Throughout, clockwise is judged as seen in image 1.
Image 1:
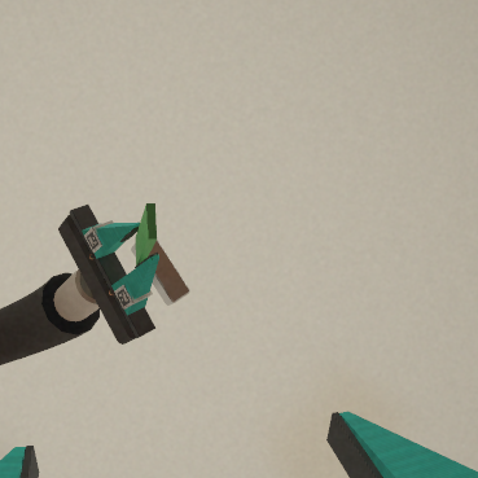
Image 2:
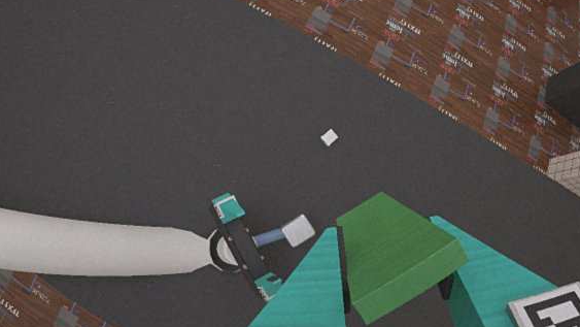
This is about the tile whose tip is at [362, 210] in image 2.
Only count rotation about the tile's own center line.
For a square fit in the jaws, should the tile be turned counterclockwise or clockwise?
counterclockwise
